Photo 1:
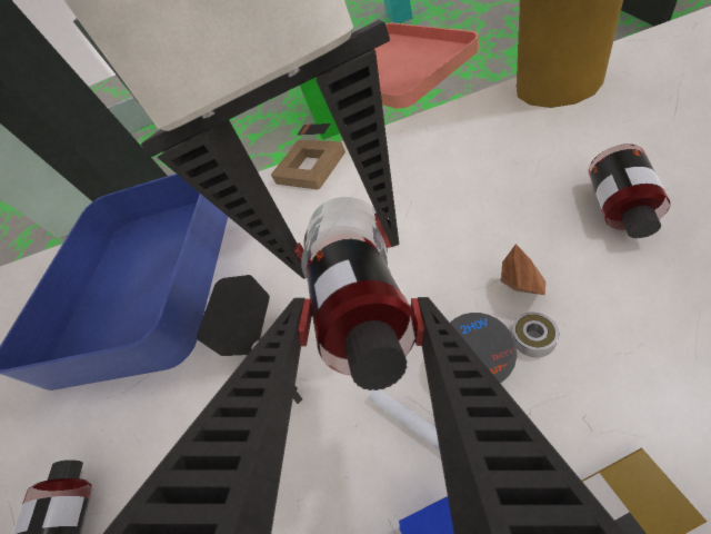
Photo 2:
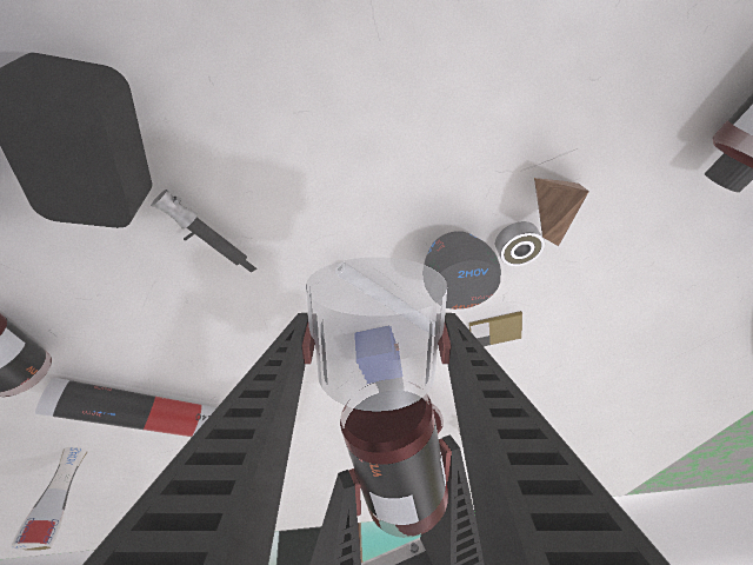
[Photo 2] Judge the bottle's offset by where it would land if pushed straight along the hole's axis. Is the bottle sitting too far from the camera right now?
No

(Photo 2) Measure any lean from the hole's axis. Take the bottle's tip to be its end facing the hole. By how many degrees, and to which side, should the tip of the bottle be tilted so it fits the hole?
11° to the right

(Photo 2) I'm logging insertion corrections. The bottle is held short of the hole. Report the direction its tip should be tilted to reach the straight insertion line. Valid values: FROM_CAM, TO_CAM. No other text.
FROM_CAM

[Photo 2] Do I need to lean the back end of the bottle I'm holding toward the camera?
Yes.

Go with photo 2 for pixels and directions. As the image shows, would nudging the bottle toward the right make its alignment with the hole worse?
Yes

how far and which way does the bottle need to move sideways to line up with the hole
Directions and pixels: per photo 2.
3 mm left
